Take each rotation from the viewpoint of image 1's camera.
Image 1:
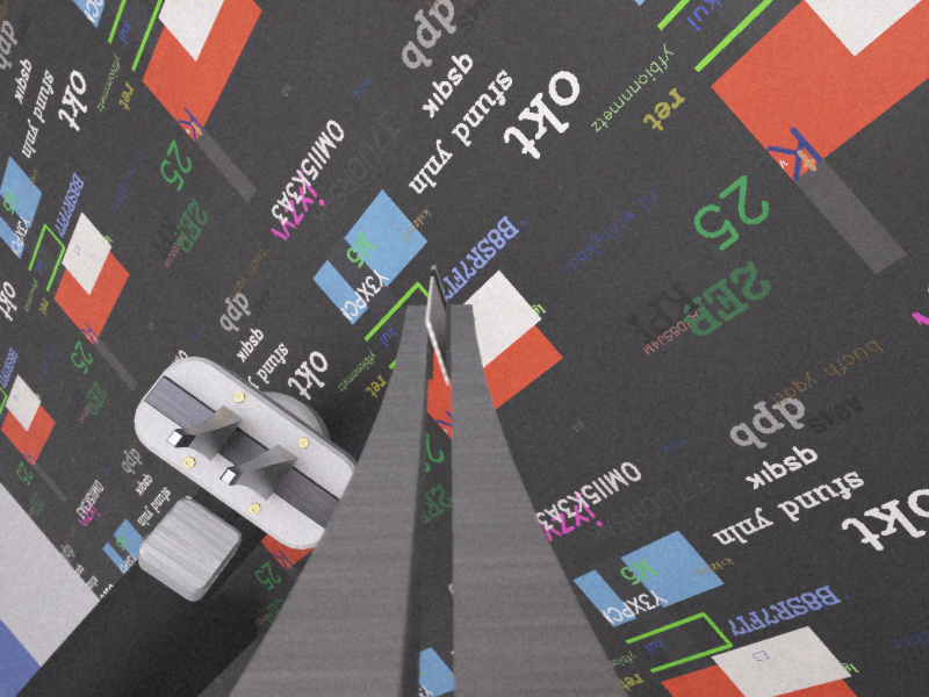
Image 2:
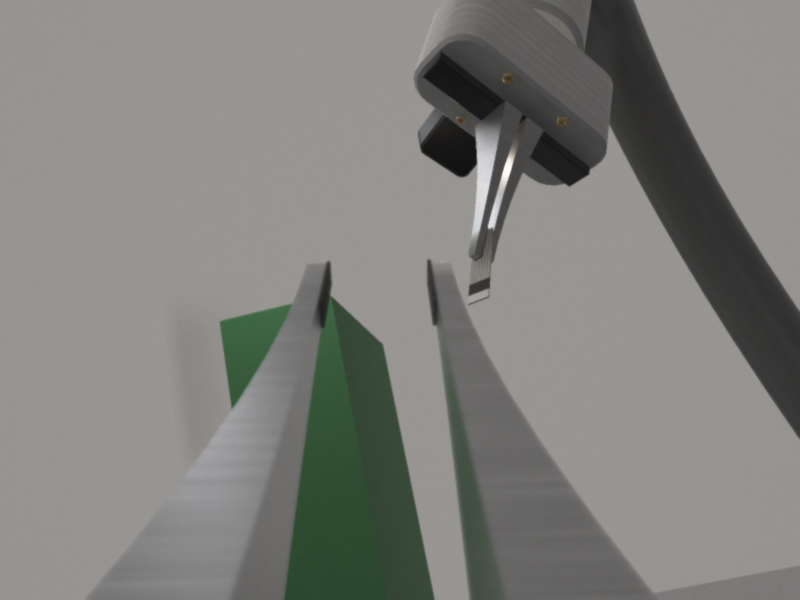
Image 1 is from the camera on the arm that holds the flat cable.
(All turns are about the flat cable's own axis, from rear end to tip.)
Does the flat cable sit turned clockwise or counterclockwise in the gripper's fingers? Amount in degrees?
16° counterclockwise
